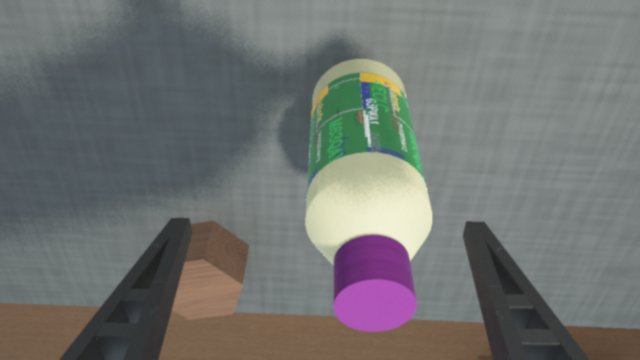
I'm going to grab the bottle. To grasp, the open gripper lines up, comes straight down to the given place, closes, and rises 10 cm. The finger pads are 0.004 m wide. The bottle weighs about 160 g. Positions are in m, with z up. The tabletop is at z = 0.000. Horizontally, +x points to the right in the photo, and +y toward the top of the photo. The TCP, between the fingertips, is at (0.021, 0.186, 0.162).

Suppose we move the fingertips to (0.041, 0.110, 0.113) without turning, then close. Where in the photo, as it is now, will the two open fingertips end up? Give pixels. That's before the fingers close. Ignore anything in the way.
(297, 280) and (455, 283)

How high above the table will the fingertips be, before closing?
0.113 m

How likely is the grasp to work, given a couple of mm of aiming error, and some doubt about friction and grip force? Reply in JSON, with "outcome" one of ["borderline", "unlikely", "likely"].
{"outcome": "unlikely"}

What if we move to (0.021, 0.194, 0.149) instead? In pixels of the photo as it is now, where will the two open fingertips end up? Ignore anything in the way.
(197, 163) and (458, 166)

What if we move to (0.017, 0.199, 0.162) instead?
(159, 181) and (452, 184)

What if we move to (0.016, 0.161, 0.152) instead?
(195, 267) and (421, 270)
